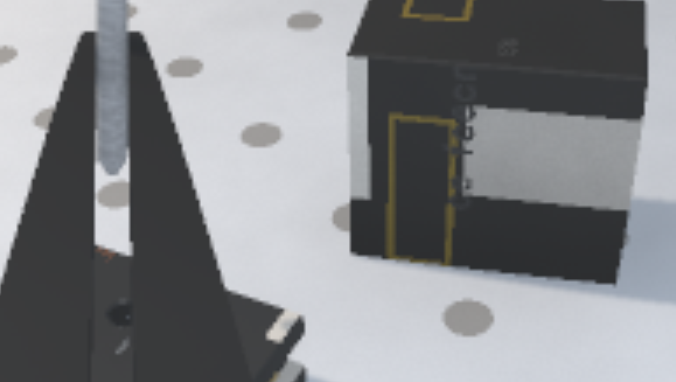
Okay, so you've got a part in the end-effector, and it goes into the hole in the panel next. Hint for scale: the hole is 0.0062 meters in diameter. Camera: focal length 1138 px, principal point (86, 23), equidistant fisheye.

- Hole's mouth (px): (124, 312)
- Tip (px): (112, 171)
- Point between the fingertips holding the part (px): (112, 44)
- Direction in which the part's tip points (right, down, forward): [0.01, 0.87, 0.50]
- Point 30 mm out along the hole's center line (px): (101, 184)

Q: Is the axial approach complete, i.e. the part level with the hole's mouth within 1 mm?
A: No
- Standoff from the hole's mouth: 26.5 mm
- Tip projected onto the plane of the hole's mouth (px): (131, 282)
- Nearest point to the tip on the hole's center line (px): (104, 200)

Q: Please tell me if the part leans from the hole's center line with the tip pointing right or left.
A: Left

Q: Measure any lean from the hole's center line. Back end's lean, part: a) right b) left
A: a

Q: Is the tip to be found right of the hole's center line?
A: Yes

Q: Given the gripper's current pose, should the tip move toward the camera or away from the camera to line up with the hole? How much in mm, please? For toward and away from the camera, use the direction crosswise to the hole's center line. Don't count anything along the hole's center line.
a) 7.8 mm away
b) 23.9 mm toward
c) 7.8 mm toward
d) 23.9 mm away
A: c

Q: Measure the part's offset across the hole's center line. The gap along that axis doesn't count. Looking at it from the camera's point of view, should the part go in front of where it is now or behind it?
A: front
